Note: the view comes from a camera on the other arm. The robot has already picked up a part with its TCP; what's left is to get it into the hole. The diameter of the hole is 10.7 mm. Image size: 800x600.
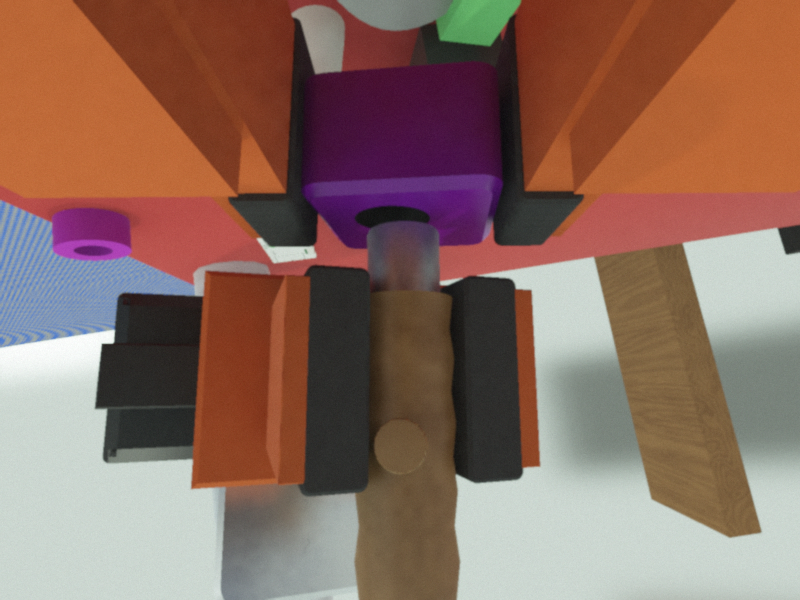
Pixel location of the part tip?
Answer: (403, 232)

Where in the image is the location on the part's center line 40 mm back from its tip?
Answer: (406, 538)

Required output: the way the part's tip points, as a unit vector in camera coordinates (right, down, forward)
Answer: [-0.01, -0.98, 0.18]

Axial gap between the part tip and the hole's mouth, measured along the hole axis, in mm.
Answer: 2.1 mm

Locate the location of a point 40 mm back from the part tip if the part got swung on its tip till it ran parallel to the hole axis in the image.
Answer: (405, 537)

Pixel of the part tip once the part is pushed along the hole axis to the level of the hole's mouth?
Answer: (403, 218)

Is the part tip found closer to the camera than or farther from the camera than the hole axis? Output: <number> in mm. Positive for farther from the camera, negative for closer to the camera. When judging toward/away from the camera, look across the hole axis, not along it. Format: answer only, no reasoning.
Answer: -0.3

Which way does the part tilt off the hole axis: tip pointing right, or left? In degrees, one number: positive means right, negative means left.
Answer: -0.3
